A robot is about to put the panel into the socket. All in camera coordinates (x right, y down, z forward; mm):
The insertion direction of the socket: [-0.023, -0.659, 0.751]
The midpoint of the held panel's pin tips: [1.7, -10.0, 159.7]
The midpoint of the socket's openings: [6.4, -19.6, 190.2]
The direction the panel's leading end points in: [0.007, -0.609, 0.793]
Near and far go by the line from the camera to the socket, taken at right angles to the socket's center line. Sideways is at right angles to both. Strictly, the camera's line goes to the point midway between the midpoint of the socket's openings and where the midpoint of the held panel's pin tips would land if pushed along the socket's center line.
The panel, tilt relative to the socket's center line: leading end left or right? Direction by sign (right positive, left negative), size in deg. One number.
1.5
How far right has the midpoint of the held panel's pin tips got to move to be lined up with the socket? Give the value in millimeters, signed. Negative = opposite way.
4.4
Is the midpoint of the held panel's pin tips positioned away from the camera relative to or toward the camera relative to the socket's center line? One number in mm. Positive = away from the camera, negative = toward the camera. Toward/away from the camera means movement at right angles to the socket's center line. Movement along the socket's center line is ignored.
-13.2
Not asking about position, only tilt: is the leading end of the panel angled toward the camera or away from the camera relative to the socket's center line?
Away
